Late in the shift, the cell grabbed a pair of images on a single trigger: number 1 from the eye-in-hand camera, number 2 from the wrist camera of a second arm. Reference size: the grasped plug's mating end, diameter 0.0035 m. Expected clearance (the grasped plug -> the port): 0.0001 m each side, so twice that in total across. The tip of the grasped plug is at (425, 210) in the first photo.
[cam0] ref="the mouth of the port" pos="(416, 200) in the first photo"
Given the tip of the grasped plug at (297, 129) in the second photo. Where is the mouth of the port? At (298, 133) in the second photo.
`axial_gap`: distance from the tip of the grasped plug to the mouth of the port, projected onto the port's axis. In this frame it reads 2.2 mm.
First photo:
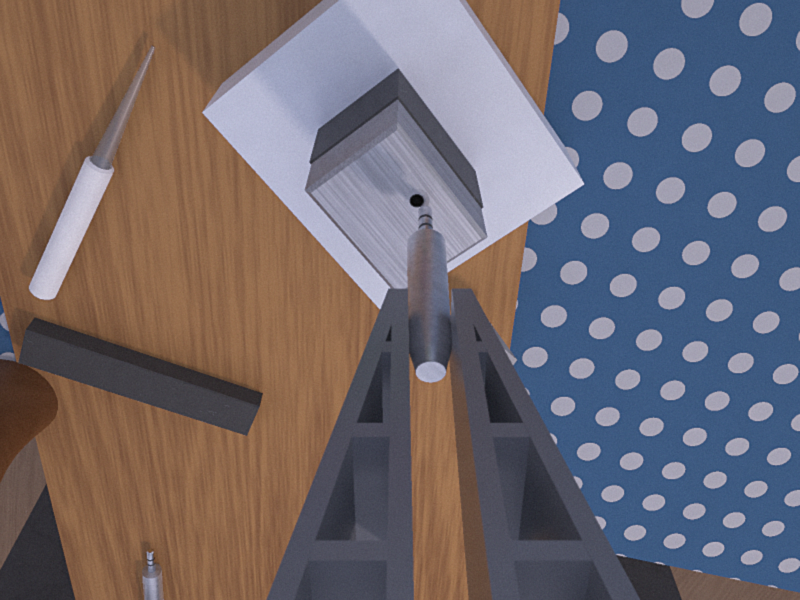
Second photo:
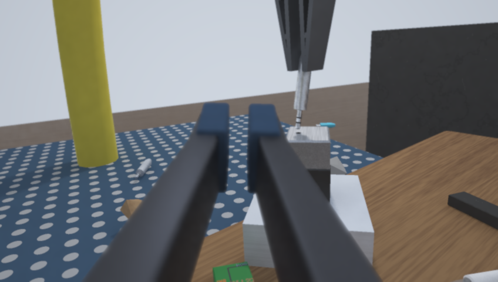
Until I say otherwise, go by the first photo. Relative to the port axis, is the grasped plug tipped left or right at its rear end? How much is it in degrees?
Left, 1°
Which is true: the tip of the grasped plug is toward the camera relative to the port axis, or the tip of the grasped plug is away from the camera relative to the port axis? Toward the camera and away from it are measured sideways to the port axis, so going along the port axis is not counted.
Away
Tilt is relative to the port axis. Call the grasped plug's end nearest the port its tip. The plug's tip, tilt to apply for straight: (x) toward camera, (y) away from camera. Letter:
y
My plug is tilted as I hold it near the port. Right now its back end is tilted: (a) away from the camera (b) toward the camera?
a
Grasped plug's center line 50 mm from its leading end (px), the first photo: (430, 352)
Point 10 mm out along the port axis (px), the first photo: (417, 217)
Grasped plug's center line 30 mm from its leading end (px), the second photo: (302, 86)
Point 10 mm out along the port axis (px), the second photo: (298, 119)
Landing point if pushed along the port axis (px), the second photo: (297, 132)
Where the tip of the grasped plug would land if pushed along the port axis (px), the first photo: (424, 206)
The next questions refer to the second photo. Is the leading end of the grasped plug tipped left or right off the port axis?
Left
